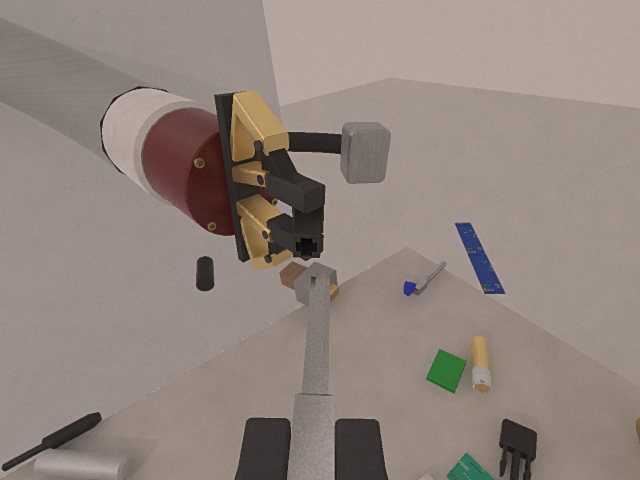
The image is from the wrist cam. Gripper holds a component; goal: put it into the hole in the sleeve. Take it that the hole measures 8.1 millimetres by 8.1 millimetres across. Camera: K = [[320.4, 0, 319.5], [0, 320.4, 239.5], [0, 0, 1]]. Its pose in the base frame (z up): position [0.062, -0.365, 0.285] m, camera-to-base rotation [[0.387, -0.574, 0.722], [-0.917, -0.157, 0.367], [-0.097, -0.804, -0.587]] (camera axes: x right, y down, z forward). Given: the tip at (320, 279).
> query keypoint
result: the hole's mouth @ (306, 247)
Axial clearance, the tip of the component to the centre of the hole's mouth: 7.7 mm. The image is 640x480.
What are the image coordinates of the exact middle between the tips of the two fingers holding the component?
(312, 429)

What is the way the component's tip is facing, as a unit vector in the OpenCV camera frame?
[0.03, -0.60, 0.80]

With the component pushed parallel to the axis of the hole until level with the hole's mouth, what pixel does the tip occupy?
(320, 267)

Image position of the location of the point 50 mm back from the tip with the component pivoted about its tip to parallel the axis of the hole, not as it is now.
(321, 409)

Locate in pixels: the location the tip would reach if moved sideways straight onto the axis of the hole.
(305, 259)

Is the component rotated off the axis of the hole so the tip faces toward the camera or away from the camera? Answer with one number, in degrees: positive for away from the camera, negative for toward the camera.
-3.5

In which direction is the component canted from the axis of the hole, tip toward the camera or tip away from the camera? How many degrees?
Toward, 3.5°

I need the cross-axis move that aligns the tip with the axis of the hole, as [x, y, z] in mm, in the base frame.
[-1.3, 4.3, 10.2]

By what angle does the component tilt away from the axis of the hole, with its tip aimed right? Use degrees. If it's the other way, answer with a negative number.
+1.9

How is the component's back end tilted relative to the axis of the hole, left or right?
Left

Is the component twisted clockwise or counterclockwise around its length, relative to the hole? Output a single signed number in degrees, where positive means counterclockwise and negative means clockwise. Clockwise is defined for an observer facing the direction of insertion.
0.0

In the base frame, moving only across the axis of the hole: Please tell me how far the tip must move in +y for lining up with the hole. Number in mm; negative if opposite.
+4

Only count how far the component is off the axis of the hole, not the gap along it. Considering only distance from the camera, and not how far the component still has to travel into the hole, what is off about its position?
It is too far from the camera

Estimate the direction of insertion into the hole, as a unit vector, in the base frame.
[0.92, 0.39, -0.05]
